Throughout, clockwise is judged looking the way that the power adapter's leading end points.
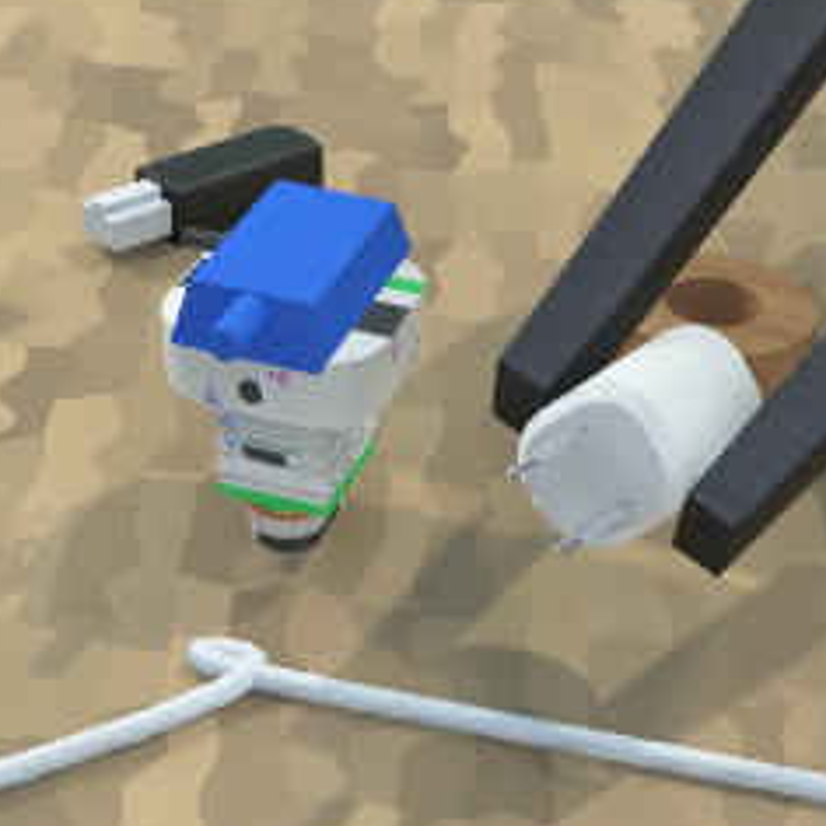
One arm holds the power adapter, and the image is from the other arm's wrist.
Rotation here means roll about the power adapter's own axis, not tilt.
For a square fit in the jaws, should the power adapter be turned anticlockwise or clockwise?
clockwise
